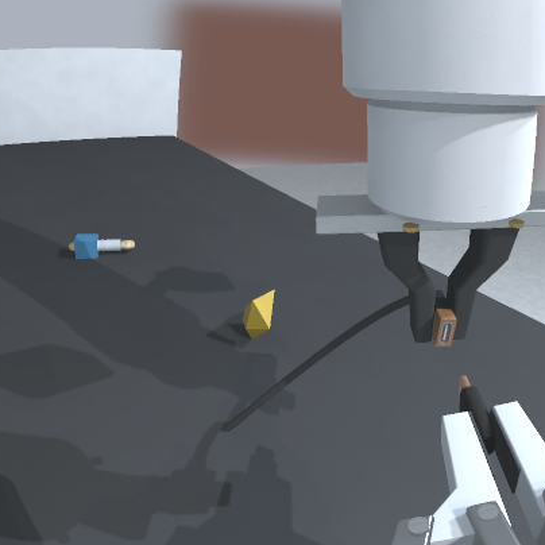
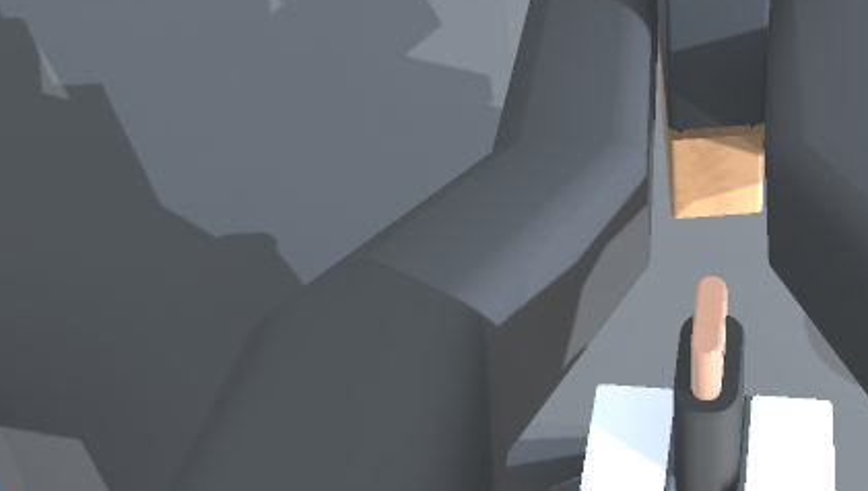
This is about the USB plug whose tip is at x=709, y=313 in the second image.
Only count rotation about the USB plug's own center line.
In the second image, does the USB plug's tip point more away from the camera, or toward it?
Toward
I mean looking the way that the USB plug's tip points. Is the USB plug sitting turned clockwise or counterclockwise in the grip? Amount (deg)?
0°
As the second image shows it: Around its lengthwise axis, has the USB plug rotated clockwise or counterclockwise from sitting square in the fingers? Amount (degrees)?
0°
